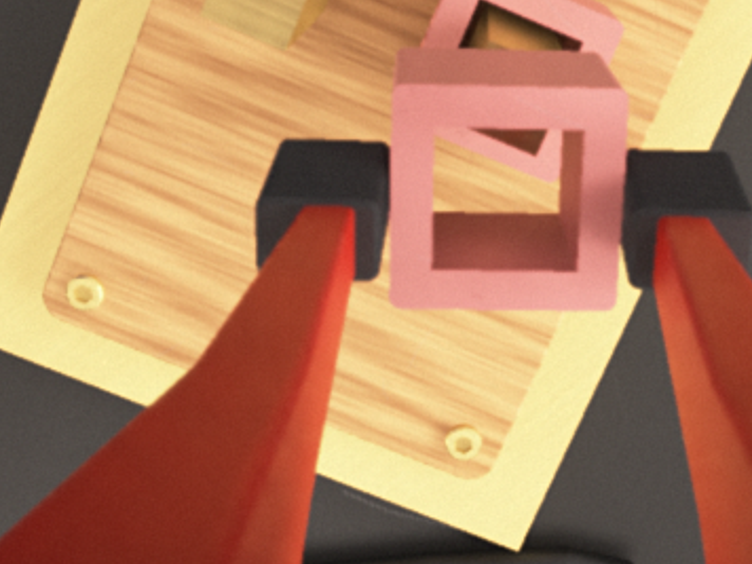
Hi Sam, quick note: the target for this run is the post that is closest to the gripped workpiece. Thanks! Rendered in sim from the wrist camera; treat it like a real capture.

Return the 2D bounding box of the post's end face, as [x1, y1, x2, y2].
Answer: [453, 40, 572, 157]

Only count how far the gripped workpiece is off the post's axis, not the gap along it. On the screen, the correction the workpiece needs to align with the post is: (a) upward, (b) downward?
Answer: (a) upward

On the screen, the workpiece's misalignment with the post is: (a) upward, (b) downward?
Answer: (b) downward

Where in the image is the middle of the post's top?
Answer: [513, 99]

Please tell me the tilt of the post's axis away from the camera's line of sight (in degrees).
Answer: 10°

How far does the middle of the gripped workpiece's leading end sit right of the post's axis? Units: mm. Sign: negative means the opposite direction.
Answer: -1.8

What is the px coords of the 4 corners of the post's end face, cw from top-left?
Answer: [489, 40], [572, 75], [536, 157], [453, 122]

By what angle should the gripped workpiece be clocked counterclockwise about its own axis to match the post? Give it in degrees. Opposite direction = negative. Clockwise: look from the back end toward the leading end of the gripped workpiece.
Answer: -22

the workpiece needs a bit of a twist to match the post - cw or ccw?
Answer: cw

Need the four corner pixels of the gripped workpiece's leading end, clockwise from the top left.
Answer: [395, 46], [603, 51], [592, 248], [392, 245]

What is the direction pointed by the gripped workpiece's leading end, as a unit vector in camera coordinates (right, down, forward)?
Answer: [-0.04, -0.27, 0.96]

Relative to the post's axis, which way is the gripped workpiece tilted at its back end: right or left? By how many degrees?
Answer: right, 2°

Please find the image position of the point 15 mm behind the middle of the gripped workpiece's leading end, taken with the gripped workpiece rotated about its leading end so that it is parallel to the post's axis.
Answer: [498, 183]

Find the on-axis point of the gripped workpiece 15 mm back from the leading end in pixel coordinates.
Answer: [504, 190]

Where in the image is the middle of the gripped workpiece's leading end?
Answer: [496, 149]

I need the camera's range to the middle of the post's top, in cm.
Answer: 14.6 cm

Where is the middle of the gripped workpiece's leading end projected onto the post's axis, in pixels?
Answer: [514, 105]

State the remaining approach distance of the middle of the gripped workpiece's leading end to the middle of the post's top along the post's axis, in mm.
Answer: Can't tell exactly when looking along the axis: probably 1 to 16 mm. A look from the side would settle it.

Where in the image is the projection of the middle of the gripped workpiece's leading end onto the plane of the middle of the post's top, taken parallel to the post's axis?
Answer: [495, 142]

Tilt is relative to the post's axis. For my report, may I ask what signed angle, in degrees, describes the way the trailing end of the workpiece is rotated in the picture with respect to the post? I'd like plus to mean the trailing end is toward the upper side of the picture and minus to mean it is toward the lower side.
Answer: -2°

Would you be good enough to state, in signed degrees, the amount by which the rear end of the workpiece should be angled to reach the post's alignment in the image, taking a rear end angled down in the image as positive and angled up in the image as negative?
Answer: -2°

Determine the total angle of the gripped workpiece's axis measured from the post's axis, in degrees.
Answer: 3°
